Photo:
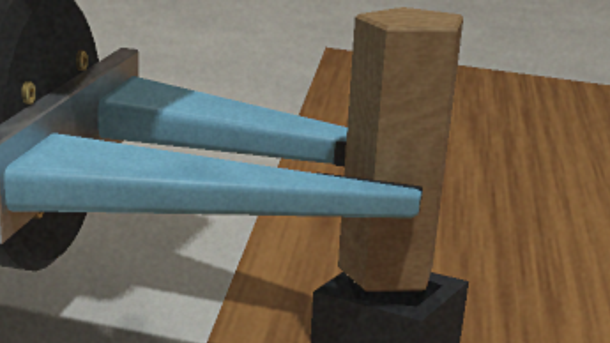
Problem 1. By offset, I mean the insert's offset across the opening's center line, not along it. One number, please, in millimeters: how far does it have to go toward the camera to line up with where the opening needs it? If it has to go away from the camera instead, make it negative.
-3.8 mm

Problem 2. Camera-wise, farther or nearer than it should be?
Nearer

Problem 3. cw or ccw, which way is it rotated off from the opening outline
ccw

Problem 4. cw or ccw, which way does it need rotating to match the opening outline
cw

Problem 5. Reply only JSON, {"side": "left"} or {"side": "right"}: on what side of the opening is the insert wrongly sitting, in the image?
{"side": "left"}

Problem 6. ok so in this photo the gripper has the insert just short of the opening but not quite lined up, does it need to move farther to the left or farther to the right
farther to the right
